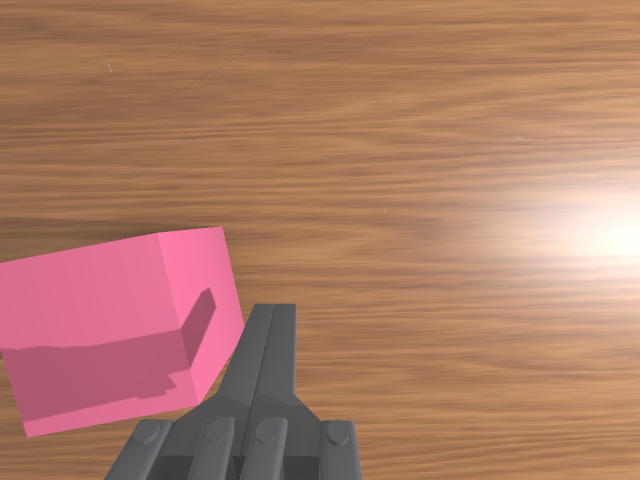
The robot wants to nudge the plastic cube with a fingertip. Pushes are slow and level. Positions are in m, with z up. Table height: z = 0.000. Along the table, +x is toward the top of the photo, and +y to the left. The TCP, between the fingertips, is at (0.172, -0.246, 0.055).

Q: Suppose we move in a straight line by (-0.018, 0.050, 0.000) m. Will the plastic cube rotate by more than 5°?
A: Yes

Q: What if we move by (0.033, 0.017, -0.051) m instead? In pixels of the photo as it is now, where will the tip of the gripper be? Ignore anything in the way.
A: (257, 223)

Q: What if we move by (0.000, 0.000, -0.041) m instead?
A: (287, 286)

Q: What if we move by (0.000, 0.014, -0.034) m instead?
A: (259, 289)

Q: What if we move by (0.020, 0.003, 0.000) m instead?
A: (266, 260)
